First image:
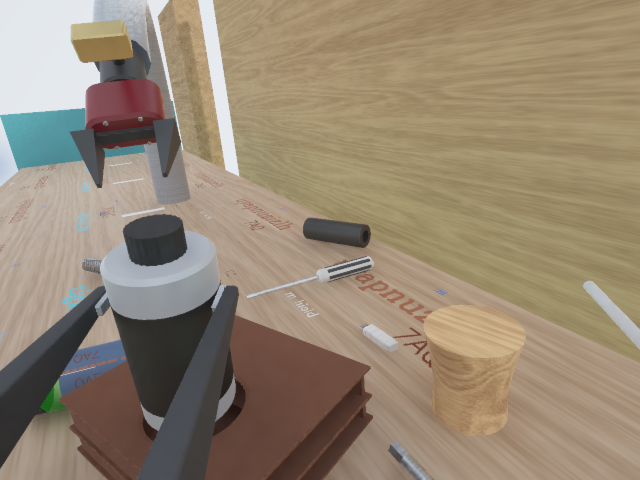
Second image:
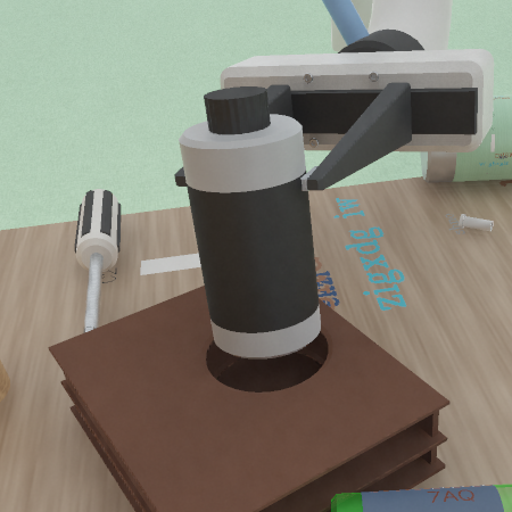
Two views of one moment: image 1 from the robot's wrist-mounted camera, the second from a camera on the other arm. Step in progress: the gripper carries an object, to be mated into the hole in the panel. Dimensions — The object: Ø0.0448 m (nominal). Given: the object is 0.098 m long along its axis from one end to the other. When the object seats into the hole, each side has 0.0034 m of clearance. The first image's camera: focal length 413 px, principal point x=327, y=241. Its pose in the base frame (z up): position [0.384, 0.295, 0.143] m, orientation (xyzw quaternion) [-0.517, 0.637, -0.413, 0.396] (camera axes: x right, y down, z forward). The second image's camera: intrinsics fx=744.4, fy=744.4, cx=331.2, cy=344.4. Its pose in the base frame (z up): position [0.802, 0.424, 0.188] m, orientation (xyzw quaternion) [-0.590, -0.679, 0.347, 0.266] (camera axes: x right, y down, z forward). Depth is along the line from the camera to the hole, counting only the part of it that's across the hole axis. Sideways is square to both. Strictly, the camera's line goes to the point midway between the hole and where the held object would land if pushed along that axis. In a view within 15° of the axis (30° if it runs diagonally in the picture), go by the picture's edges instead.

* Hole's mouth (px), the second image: x=267, y=349
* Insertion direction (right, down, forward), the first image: [0.08, 0.94, 0.35]
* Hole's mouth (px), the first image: x=195, y=404
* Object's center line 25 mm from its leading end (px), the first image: x=183, y=361
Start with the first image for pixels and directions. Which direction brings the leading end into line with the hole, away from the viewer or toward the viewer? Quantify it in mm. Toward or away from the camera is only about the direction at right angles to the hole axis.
Away, 2.2 mm
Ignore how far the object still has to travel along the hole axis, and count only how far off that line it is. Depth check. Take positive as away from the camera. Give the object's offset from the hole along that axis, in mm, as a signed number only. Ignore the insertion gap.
-2.2
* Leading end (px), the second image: x=268, y=334
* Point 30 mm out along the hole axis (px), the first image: x=184, y=355
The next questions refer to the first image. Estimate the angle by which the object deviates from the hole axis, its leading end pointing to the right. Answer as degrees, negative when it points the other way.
-1
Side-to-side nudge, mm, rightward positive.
1.2 mm
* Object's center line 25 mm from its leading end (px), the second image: x=260, y=279
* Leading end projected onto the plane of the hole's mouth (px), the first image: x=193, y=407
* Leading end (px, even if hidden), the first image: x=191, y=398
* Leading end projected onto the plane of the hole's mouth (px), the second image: x=269, y=346
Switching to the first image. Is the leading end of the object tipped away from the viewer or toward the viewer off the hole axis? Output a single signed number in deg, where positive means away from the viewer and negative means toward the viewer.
9
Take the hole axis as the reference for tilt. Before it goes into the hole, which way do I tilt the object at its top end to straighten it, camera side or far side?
Far side
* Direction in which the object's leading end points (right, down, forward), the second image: [0.08, 0.87, 0.49]
